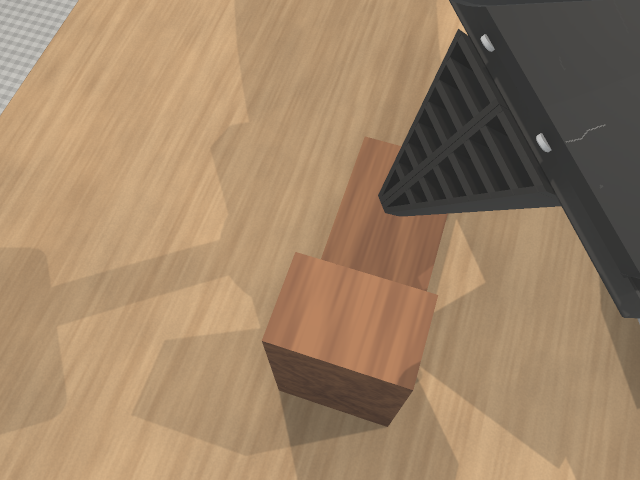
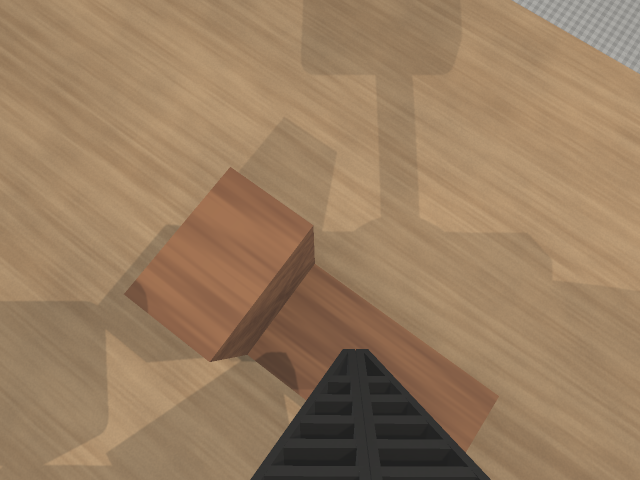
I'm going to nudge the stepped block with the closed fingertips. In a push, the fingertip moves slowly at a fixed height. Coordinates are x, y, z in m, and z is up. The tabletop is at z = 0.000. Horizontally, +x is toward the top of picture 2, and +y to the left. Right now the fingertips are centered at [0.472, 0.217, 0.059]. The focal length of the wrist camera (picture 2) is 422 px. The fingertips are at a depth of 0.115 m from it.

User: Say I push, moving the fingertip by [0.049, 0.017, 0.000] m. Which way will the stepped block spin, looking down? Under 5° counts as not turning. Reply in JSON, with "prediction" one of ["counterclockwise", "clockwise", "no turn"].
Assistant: {"prediction": "counterclockwise"}

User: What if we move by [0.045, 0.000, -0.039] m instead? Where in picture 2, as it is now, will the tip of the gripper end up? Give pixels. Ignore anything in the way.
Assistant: [343, 233]

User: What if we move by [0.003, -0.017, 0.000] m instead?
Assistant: [417, 348]

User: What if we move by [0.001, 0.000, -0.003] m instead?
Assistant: [353, 355]

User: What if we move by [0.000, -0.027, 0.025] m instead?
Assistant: [491, 365]
